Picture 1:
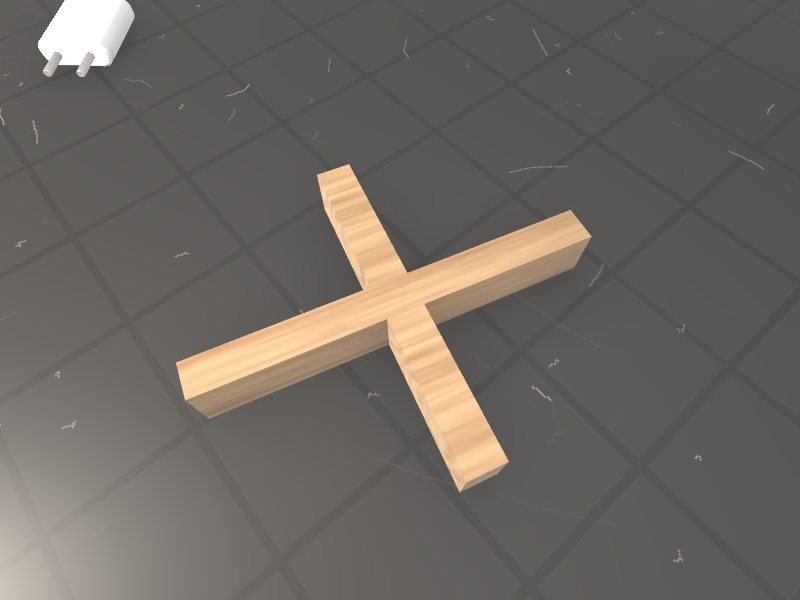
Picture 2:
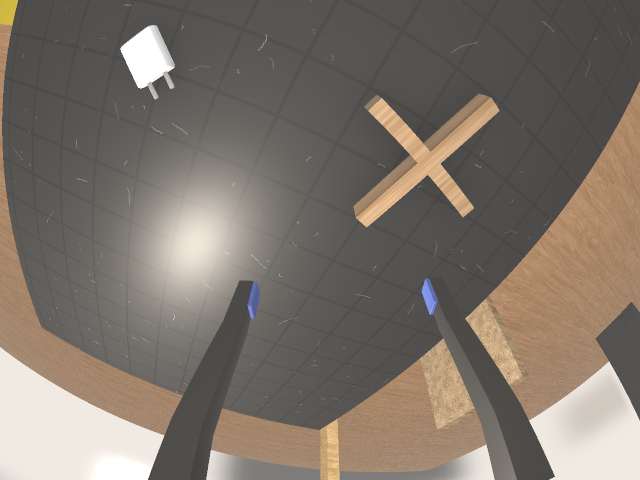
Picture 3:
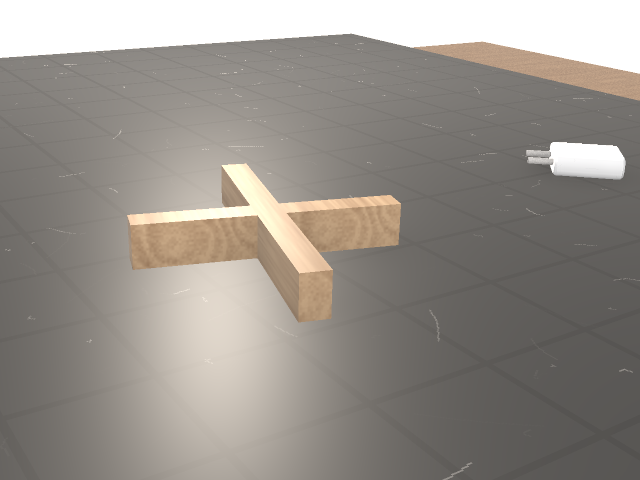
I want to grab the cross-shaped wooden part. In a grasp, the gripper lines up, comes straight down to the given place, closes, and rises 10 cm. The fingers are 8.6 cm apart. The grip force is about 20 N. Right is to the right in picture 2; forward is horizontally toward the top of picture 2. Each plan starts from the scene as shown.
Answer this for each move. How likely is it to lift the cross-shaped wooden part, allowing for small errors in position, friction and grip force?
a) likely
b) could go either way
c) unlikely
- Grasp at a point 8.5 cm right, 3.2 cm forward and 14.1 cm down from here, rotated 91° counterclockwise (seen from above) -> a
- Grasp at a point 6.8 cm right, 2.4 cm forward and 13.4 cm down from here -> a
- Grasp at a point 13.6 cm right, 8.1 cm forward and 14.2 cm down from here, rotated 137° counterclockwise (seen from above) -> a
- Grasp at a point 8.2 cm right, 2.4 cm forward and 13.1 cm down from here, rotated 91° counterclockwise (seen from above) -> a
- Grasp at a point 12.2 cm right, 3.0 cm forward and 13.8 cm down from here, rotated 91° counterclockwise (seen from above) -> c
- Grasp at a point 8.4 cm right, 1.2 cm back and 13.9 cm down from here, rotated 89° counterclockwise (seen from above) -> c
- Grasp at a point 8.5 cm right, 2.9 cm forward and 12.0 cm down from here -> c
